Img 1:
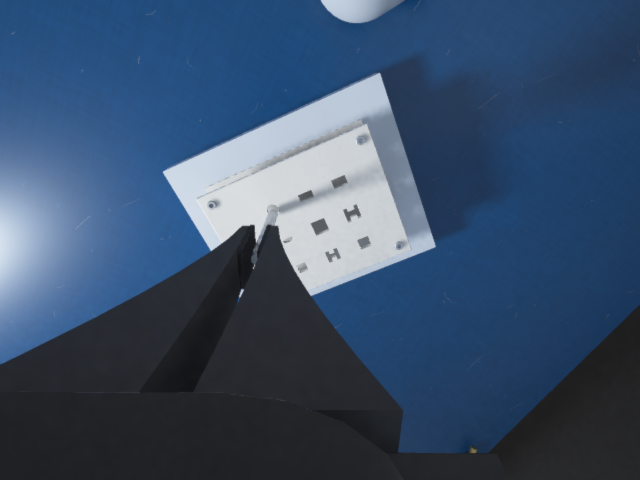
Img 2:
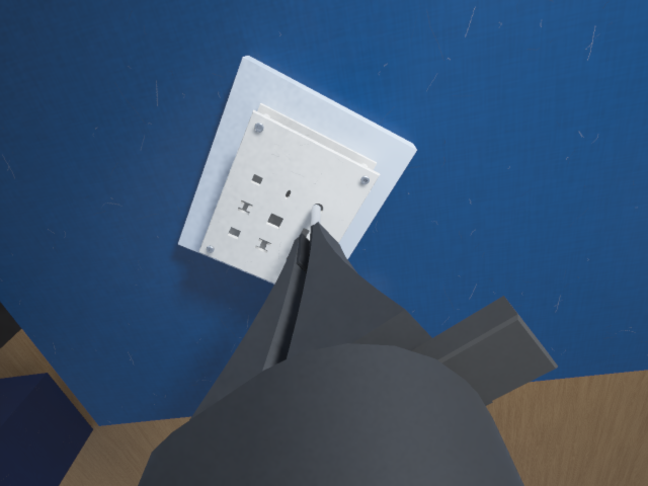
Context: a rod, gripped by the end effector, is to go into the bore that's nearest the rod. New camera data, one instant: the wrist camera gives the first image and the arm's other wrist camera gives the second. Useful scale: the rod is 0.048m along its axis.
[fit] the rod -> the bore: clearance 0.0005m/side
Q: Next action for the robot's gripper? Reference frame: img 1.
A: Swing the rod's rear end 3.4° right, pivoting on its leading end. Shift the rod 1 mm to the near side. Then guide it straight in.
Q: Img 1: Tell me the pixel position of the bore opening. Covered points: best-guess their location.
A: x=273, y=210
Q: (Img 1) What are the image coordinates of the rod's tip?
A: x=273, y=213
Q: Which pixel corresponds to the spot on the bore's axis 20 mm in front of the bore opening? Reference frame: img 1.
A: x=270, y=225
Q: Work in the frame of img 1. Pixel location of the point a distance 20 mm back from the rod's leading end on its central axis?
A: x=267, y=229
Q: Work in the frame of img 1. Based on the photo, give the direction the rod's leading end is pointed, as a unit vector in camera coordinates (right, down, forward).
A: [0.01, -0.40, 0.92]
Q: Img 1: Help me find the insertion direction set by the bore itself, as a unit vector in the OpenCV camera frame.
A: [-0.05, -0.40, 0.91]
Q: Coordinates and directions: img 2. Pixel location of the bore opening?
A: x=317, y=208
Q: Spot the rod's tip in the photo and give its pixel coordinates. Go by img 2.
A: x=316, y=208
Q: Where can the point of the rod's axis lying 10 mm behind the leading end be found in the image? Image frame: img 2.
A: x=315, y=216
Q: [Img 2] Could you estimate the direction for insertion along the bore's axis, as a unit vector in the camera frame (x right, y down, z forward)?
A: [0.04, -0.50, 0.87]
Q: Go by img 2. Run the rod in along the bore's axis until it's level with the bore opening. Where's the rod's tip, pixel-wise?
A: x=316, y=207
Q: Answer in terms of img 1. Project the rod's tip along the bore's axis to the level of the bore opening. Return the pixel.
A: x=273, y=212
